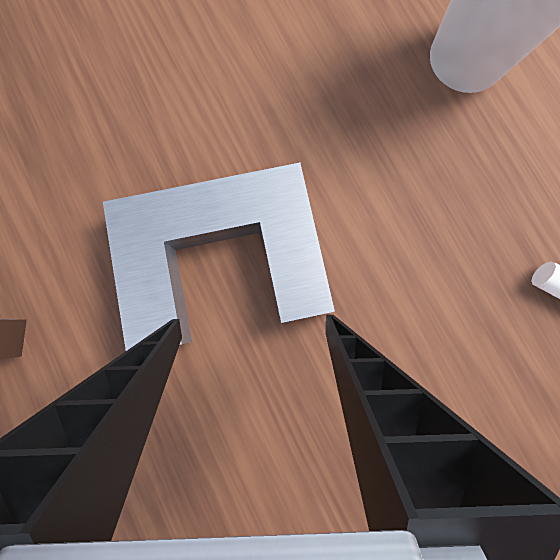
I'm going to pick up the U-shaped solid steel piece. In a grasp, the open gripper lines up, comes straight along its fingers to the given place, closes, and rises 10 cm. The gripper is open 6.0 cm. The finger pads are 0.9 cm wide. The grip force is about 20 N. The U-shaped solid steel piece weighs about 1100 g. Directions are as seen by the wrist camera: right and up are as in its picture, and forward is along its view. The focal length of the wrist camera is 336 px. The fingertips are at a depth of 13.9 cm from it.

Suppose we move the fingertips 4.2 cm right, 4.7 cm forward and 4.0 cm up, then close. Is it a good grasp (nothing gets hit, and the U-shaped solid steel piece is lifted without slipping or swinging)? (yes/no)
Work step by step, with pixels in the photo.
Open fingertips: (282, 243) and (390, 240)
Their height above the table: 2.0 cm
Way in: a finger hits the U-shaped solid steel piece at (279, 253).
Answer: no

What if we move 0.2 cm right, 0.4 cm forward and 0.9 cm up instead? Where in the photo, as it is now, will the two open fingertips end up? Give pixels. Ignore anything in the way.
(187, 305) and (328, 300)

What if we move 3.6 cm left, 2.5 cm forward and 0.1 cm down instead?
(122, 323) and (246, 319)
